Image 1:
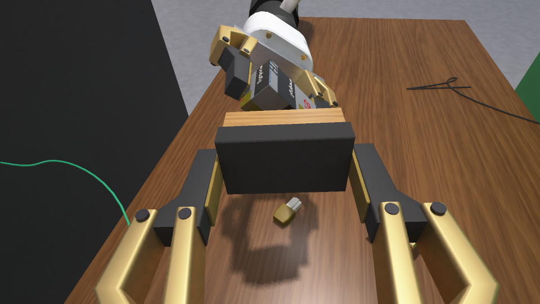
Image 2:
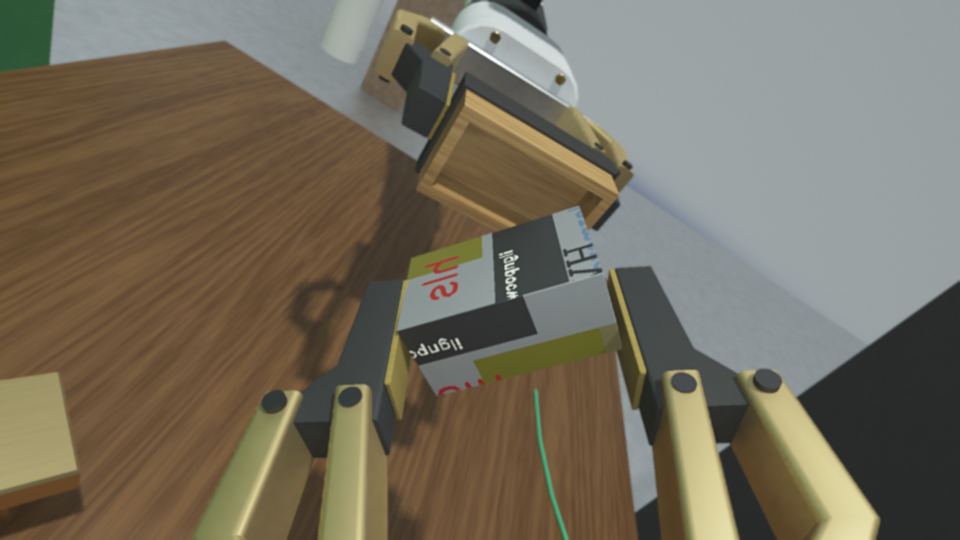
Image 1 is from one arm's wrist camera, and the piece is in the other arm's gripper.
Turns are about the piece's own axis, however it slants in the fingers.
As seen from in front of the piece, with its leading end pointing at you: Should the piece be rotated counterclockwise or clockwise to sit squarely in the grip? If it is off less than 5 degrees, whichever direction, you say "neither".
Counterclockwise
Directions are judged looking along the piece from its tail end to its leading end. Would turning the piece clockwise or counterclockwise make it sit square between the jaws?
Clockwise
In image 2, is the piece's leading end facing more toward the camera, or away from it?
Away
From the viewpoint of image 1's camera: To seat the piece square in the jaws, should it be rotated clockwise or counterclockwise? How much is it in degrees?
Counterclockwise, 15 degrees
